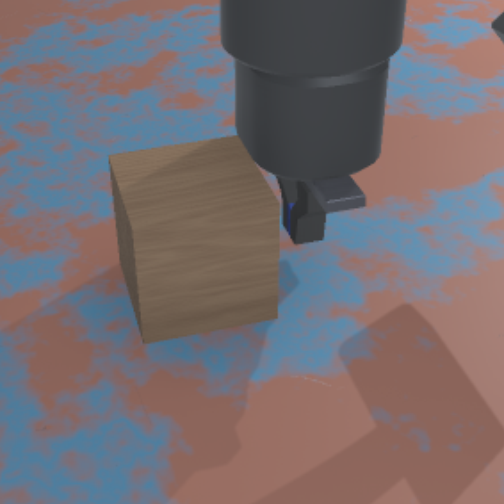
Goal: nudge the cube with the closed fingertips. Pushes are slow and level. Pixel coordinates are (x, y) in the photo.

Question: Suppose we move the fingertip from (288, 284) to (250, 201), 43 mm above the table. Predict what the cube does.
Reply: It slides, and turns counterclockwise by about 40° (seen from above).
